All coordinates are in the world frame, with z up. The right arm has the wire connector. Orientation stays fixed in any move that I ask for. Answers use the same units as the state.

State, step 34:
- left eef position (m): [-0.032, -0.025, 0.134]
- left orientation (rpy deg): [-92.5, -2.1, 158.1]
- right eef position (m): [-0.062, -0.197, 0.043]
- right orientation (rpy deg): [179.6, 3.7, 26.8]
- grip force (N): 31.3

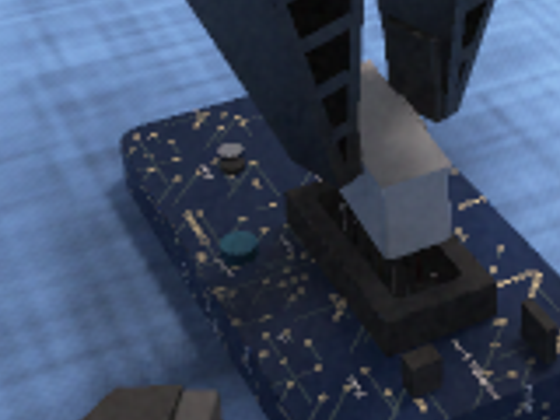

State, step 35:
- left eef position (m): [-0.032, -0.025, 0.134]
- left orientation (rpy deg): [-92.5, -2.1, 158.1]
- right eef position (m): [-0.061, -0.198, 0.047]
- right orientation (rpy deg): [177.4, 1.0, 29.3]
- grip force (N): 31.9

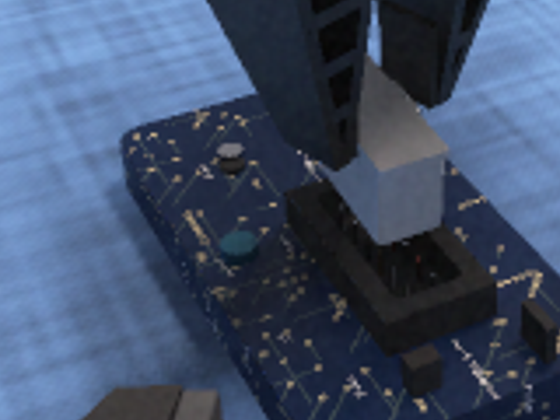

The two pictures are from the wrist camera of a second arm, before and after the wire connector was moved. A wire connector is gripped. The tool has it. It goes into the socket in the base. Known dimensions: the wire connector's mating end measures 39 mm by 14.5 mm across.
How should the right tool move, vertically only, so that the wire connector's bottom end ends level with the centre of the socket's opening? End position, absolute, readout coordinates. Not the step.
[-0.061, -0.198, 0.037]
